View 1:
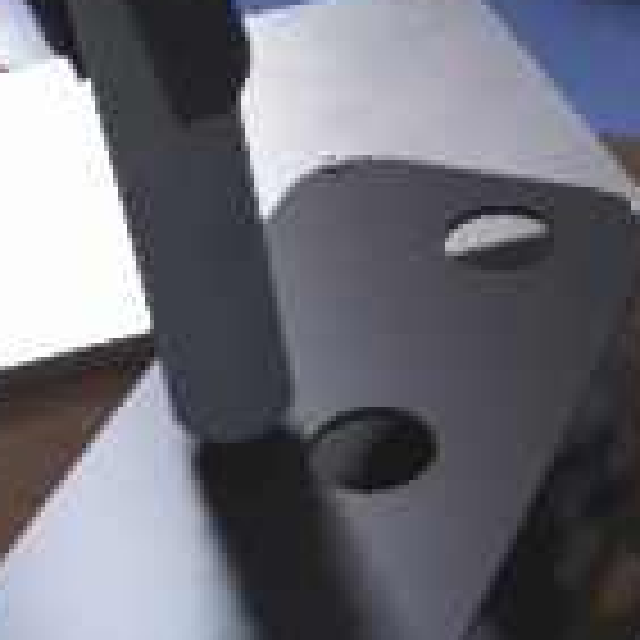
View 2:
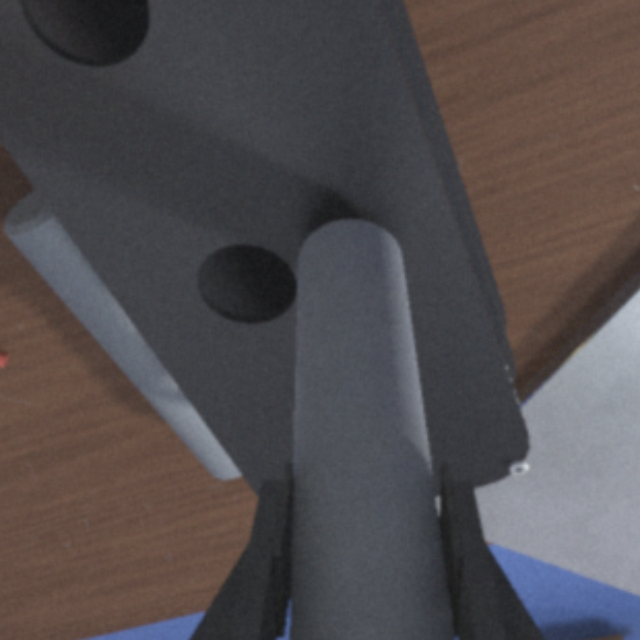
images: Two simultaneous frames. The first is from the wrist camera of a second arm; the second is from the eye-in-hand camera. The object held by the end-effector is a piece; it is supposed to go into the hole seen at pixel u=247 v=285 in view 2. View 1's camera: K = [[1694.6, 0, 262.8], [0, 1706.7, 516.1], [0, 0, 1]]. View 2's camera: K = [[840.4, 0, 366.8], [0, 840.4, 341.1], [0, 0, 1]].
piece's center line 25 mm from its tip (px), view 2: (354, 335)
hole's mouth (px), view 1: (372, 448)
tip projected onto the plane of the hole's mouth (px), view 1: (237, 425)
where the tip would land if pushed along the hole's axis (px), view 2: (350, 248)
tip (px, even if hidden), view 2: (350, 258)

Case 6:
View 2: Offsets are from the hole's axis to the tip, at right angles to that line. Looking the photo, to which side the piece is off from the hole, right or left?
Right

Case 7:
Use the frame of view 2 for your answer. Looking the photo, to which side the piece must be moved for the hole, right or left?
Left

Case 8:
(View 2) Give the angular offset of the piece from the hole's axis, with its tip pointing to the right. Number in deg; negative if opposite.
-3

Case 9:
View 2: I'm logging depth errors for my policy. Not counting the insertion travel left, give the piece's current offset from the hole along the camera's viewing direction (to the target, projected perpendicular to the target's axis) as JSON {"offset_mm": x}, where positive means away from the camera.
{"offset_mm": -13.0}
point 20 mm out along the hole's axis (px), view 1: (363, 355)

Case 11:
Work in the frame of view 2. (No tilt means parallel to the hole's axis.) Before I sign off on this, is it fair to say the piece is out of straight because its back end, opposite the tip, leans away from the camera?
No

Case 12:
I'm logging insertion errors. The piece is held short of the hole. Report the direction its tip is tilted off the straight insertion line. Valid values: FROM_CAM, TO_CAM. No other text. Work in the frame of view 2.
FROM_CAM
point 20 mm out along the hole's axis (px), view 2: (236, 346)
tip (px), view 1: (235, 409)
